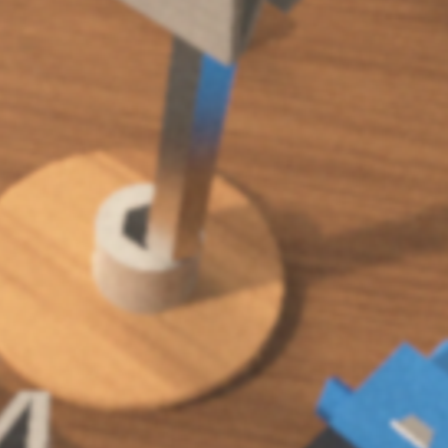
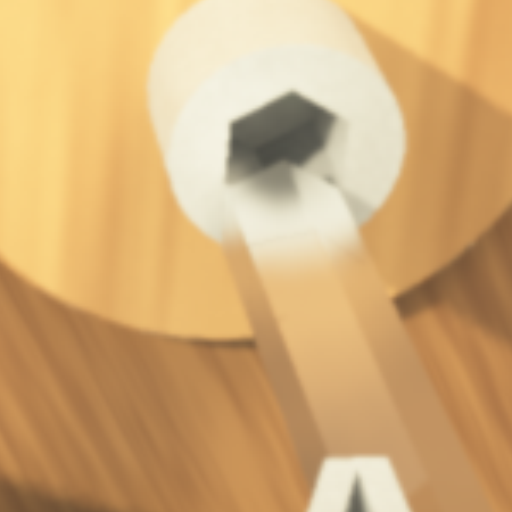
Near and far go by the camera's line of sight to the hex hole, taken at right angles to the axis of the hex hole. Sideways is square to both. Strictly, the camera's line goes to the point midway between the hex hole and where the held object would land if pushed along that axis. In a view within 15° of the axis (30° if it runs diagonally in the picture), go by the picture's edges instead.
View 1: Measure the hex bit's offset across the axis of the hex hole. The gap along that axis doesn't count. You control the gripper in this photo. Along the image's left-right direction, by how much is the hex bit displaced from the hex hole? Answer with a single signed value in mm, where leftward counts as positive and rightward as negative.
-3.9 mm
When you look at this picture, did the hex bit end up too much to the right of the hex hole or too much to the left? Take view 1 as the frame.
right
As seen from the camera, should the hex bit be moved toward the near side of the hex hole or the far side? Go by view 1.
far
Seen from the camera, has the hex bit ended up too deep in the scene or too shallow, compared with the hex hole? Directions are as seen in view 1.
Too shallow
